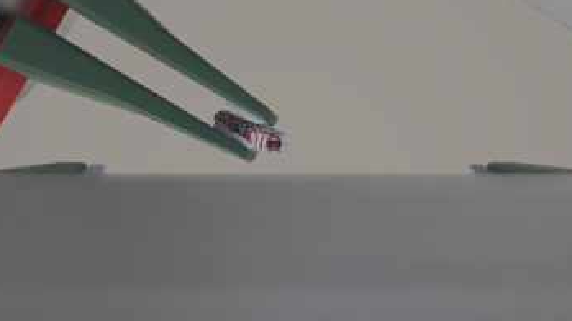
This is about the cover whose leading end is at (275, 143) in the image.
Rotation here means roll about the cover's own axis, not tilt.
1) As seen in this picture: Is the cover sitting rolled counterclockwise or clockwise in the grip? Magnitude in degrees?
27 degrees counterclockwise
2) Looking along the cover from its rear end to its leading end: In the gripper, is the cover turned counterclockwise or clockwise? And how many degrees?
27 degrees clockwise
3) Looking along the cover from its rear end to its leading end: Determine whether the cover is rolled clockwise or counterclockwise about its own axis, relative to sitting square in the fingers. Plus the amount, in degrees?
27 degrees clockwise
